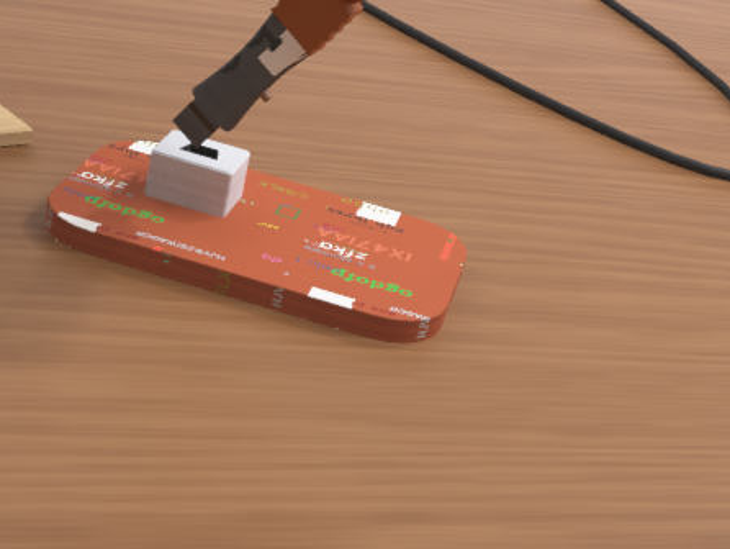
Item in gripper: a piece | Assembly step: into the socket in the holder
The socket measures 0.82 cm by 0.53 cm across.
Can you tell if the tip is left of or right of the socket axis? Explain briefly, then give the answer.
Tip at (188, 132), socket at (201, 150)
Gap along the axis ≈ 5.9 mm
Pushed straight in, it lands at (183, 160)
Its miss has a component of 15.9 px left
Scale that way ≈ 5.09 px/mm
Offset = 15.9 / 5.09 = 3.1 mm
Answer: Left
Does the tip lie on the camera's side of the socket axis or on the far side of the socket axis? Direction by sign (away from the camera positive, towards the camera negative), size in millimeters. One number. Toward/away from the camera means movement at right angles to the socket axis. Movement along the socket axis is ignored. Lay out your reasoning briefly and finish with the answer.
Tip at (188, 132), socket at (201, 150)
Gap along the axis ≈ 5.9 mm
Pushed straight in, it lands at (183, 160)
Its miss has a component of 13.0 px towards the camera
Scale that way ≈ 1.92 px/mm
Offset = 13.0 / 1.92 = 6.8 mm
Answer: -6.8
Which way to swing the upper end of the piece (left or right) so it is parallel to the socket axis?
Left
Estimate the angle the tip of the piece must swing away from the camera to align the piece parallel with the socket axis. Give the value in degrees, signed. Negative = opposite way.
-14
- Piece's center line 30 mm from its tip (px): (291, 34)
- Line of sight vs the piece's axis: 60°
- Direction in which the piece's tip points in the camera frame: [-0.68, 0.51, 0.52]
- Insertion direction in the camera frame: [-0.21, 0.85, 0.49]
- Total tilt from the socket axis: 34°
